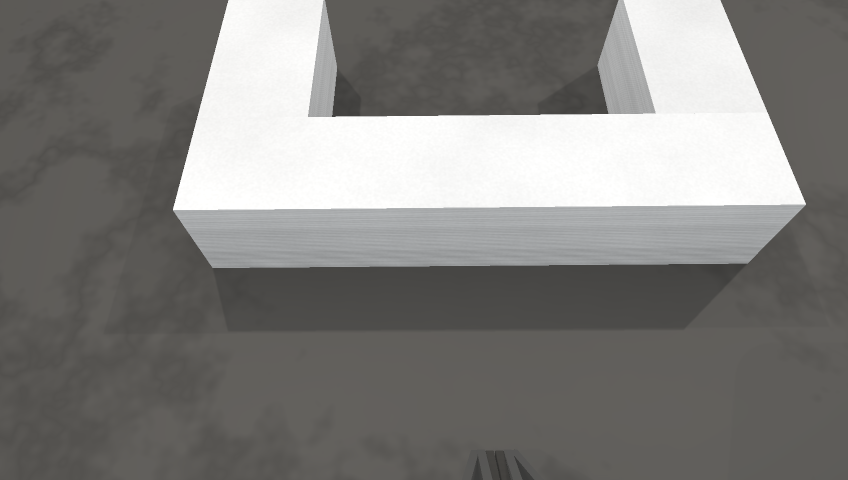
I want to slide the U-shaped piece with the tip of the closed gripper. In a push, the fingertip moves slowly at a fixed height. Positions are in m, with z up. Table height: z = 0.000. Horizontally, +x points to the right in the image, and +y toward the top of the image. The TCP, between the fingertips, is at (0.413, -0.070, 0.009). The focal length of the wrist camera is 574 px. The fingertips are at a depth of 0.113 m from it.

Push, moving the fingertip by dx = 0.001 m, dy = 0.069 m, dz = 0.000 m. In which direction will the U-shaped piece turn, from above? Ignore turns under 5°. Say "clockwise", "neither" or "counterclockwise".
neither

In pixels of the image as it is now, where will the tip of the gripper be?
(482, 188)

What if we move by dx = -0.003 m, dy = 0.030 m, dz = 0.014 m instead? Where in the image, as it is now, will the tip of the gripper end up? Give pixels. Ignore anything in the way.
(475, 301)

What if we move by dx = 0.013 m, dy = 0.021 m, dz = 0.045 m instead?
(599, 270)

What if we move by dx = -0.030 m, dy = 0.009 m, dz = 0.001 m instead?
(344, 422)

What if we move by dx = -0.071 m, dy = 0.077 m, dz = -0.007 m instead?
(216, 180)
